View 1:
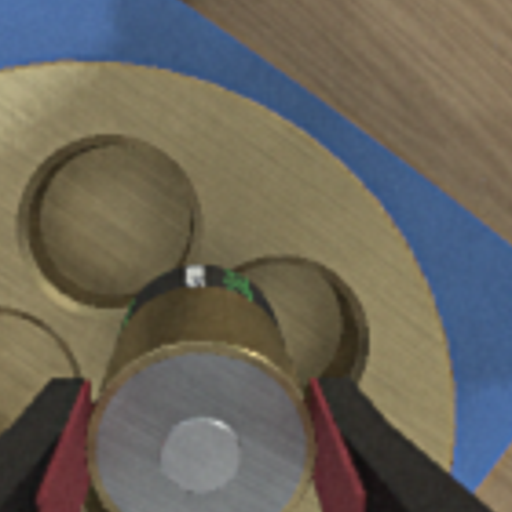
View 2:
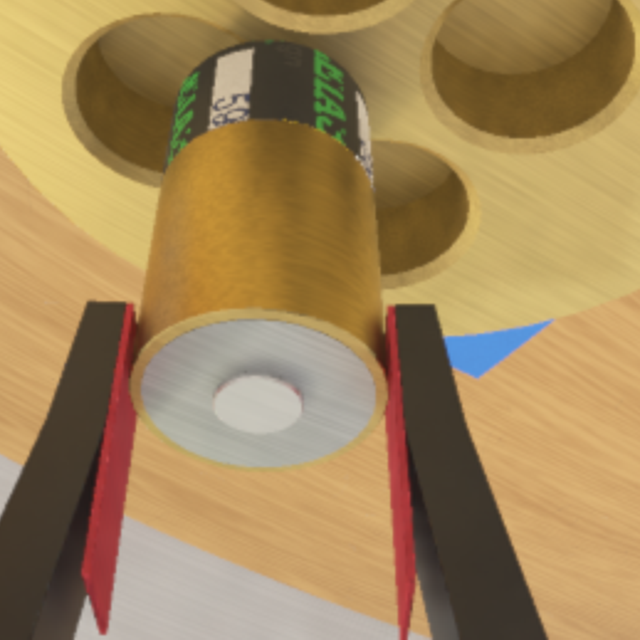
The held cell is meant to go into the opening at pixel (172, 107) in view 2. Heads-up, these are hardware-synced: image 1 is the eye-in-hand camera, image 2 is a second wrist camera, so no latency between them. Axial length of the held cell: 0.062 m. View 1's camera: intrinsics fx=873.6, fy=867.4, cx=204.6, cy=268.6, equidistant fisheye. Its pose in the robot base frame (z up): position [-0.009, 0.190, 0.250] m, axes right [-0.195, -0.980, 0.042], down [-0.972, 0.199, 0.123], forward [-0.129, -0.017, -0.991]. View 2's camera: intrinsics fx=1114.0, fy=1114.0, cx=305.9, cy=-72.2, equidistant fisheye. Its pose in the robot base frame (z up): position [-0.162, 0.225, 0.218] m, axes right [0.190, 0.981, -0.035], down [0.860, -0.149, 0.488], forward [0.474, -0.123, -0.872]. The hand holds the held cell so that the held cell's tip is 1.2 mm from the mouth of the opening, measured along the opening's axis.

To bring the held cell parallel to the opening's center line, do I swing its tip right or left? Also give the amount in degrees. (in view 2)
Right, 1.5°

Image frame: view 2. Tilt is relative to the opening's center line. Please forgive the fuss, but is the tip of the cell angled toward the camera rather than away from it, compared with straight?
No

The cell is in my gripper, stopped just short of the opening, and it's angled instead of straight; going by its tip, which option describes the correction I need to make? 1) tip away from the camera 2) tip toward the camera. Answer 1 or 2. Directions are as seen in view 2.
2
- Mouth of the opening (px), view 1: [280, 345]
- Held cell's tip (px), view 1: [200, 341]
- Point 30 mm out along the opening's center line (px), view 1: [301, 380]
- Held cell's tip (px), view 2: [270, 121]
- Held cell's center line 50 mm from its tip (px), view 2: [261, 337]
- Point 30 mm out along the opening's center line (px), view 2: [146, 230]
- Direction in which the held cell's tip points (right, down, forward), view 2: [0.00, -0.44, 0.90]
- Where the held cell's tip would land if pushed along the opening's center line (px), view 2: [271, 117]
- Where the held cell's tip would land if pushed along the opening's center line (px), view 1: [200, 340]

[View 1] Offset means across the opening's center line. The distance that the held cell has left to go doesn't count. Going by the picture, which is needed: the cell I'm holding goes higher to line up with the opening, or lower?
lower

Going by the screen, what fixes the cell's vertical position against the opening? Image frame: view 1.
Bring it lower

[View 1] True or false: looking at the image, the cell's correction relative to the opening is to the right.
True

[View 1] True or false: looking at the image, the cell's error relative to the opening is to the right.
False
